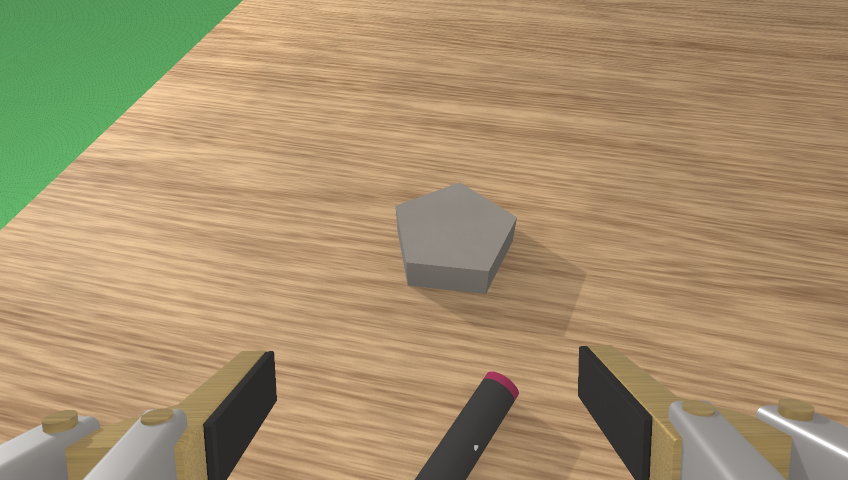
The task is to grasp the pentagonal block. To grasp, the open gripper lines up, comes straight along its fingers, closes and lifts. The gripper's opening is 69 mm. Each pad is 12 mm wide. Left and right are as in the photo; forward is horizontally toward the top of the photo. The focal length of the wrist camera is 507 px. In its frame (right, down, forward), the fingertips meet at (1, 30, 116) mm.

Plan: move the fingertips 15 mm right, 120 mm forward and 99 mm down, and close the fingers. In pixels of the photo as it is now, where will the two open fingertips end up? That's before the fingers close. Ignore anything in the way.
(391, 255) and (521, 253)

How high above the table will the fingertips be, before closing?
9 mm

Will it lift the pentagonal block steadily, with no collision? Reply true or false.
true
